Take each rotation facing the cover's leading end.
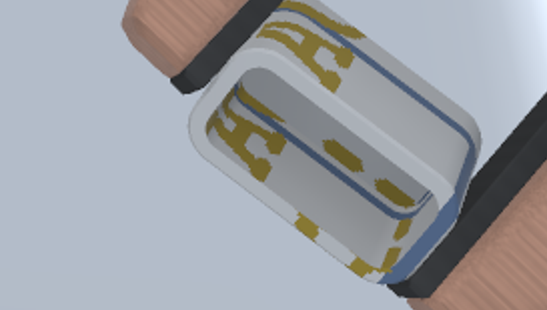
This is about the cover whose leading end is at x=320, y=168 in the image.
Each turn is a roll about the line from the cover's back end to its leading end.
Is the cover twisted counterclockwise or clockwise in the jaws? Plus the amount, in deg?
7 deg counterclockwise
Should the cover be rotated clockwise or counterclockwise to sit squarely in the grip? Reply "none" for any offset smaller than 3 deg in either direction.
clockwise
